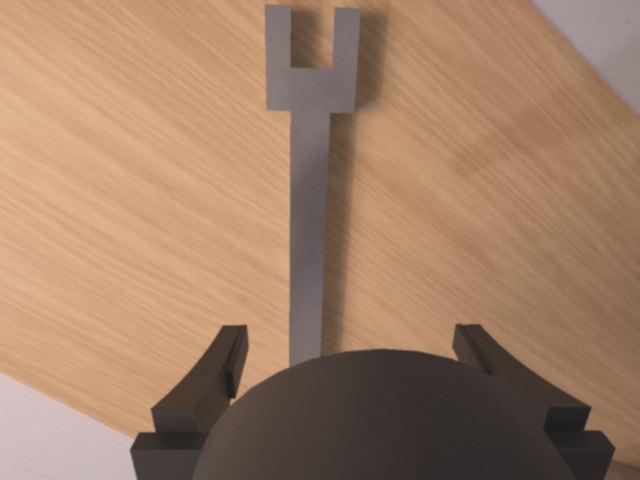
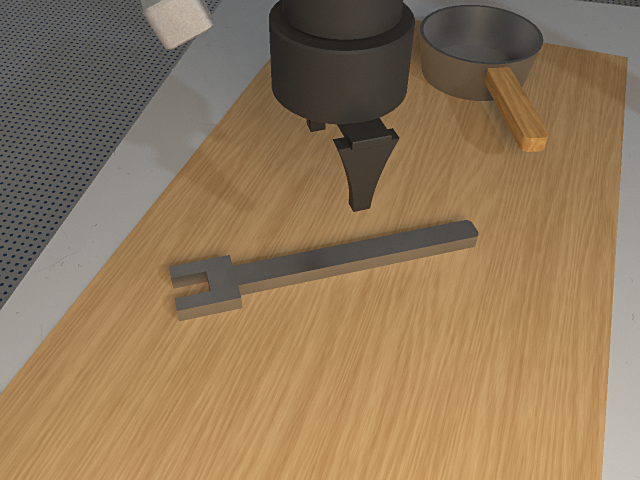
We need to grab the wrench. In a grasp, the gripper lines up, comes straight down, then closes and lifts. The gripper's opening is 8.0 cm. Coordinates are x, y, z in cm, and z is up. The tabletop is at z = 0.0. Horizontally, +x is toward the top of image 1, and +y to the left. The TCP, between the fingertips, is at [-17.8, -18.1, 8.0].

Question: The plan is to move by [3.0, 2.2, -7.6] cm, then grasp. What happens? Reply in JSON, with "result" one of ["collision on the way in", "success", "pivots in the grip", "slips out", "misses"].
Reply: {"result": "success"}
